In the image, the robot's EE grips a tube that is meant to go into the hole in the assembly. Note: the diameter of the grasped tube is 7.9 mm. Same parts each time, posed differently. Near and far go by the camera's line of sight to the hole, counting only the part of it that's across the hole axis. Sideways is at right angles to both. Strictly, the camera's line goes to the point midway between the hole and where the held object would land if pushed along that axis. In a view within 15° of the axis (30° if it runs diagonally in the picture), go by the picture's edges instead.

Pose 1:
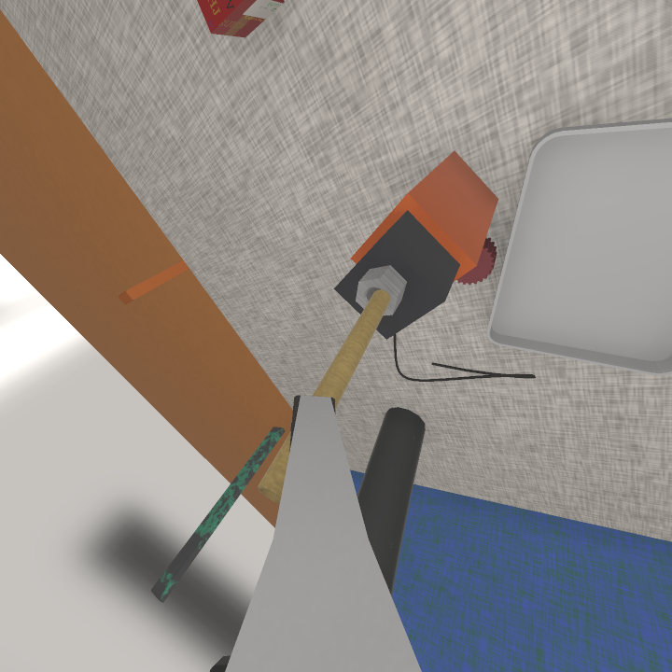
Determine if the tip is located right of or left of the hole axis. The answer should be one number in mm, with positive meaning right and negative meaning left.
2
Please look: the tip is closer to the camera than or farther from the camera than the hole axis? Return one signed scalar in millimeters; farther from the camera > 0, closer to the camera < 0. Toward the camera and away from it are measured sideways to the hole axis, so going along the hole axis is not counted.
-4

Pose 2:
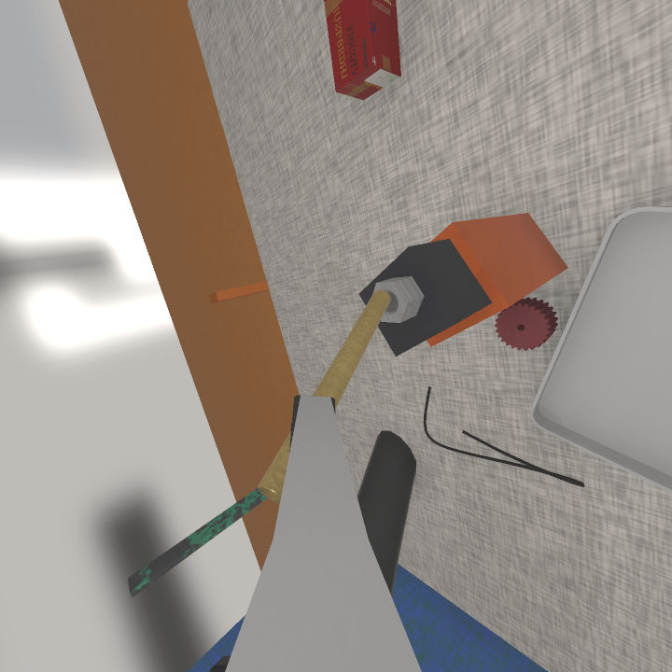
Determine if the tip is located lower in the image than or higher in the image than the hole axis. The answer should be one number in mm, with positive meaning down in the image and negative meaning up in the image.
-3
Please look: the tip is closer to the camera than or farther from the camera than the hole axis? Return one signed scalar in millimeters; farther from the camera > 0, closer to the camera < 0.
-3

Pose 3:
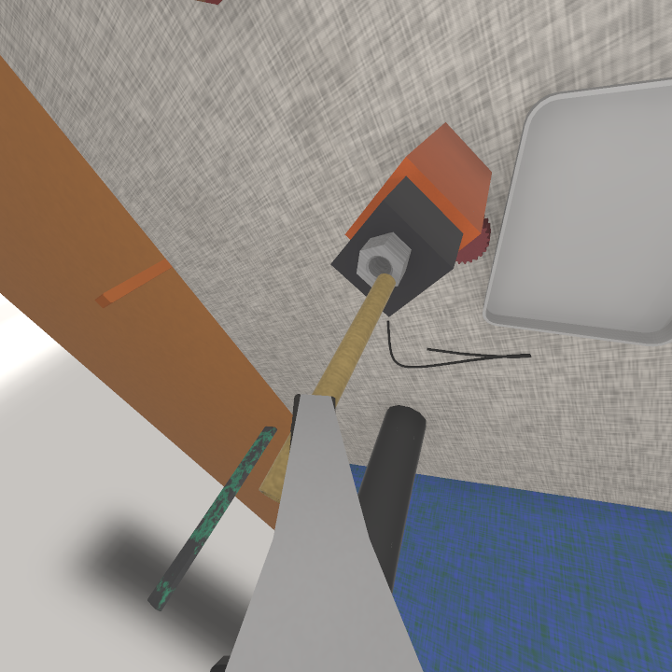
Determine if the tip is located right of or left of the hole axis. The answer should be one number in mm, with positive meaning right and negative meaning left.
5
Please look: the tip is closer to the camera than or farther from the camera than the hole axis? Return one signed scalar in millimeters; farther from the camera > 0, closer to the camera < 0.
1

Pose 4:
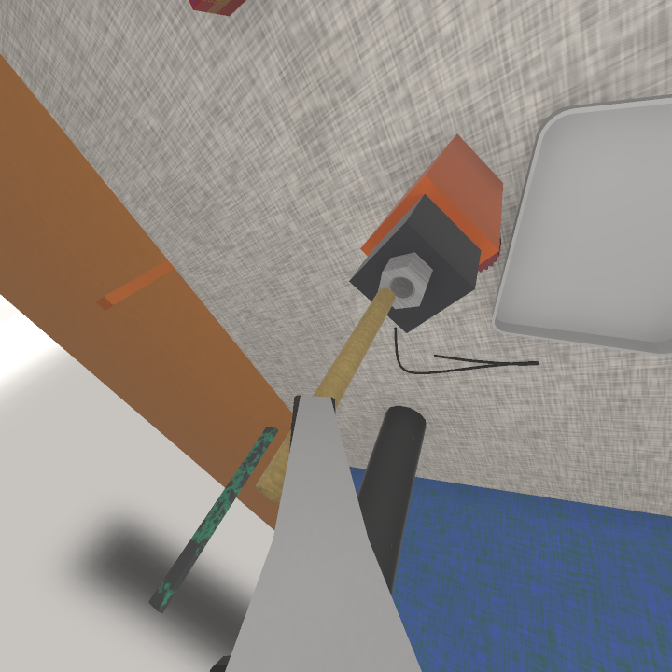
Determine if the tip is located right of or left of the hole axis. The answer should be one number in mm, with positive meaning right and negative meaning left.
-4
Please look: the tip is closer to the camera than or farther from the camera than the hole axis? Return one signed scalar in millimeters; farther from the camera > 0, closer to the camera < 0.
5

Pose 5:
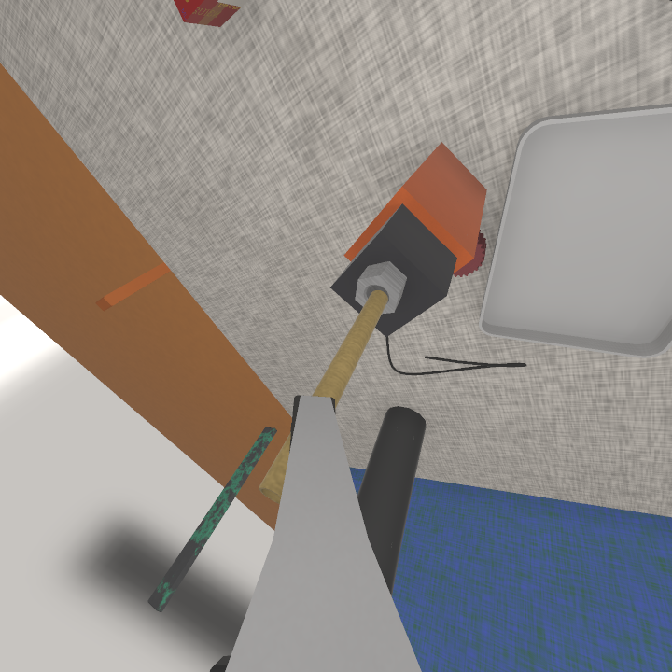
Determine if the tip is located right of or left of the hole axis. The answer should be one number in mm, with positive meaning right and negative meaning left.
1

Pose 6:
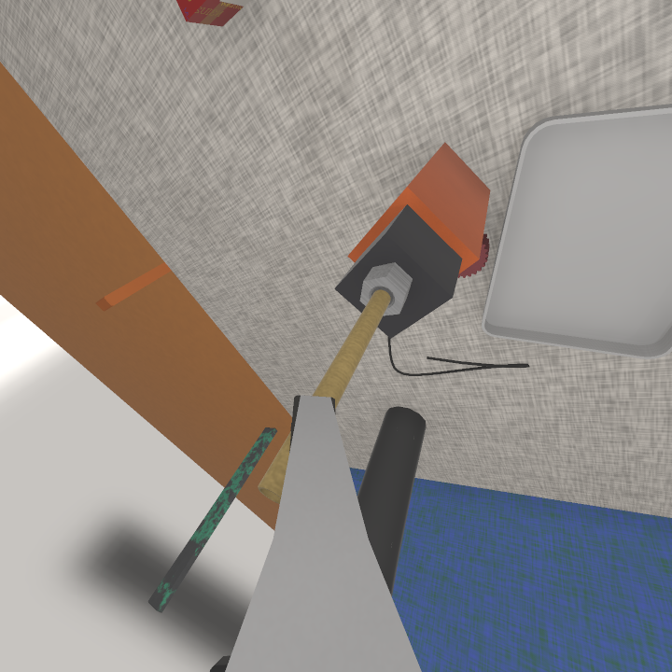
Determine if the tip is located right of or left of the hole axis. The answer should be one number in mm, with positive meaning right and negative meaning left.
0
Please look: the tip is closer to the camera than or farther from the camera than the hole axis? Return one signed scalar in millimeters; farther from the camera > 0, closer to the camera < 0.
0

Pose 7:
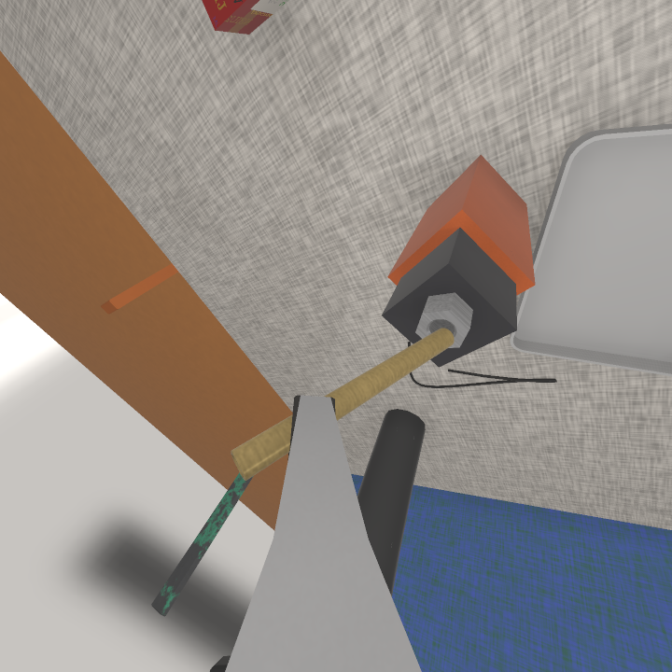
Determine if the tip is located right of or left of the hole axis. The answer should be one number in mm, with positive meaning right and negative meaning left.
2
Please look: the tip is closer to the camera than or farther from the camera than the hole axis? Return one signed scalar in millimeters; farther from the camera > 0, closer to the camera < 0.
0

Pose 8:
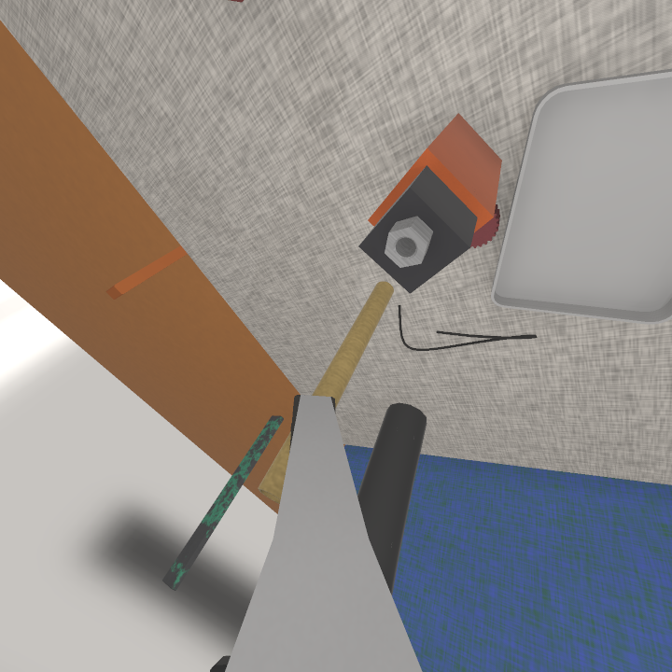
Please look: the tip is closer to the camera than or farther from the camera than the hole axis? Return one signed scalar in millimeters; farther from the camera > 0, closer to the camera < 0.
4
